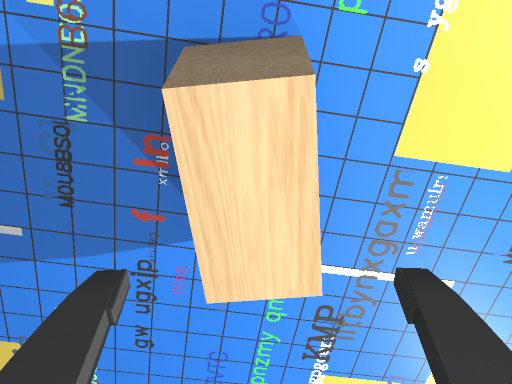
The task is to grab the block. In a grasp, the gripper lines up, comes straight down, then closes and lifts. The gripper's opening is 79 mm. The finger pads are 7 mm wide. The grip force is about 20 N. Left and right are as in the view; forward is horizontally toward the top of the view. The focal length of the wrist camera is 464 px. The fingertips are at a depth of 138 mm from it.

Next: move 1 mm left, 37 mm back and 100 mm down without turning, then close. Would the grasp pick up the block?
Yes

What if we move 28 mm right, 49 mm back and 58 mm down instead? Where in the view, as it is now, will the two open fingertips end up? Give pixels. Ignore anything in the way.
(234, 271) and (406, 270)
